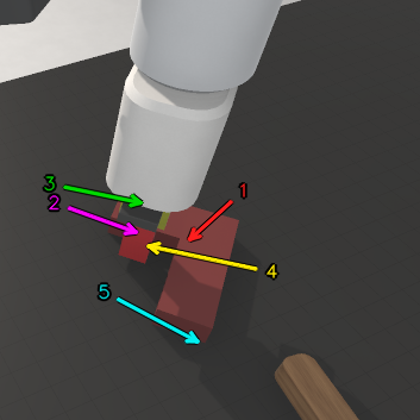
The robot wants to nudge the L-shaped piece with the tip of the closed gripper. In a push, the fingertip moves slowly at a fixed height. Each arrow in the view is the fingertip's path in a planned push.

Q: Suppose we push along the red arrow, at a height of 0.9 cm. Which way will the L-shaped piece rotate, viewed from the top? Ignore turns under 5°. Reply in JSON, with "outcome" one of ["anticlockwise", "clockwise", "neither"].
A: {"outcome": "neither"}
